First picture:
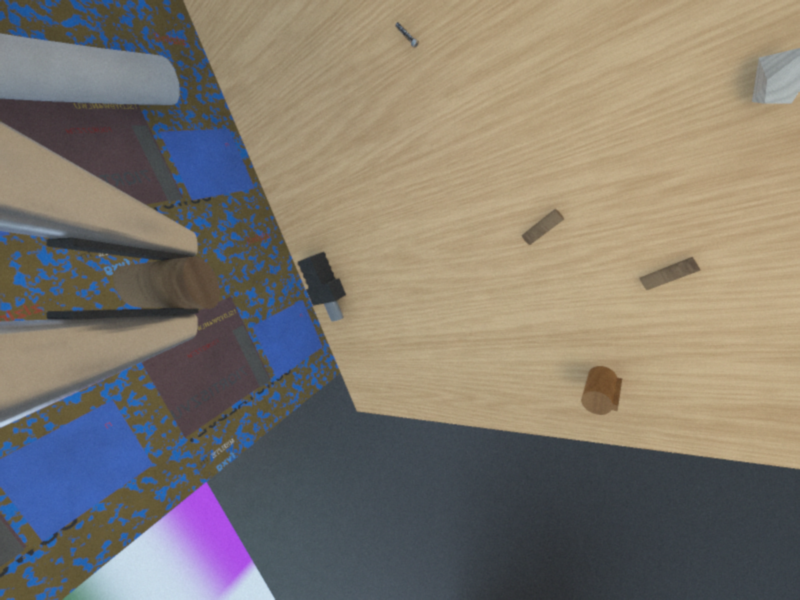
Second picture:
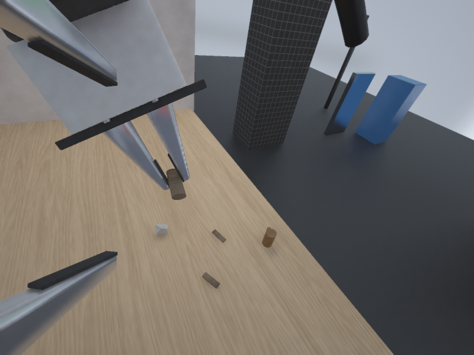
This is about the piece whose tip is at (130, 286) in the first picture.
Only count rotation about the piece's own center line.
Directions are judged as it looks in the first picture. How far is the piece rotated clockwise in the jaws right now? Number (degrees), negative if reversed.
-23.2
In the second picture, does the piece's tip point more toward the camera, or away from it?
toward
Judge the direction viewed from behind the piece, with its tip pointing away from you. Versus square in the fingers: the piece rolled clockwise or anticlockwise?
anticlockwise
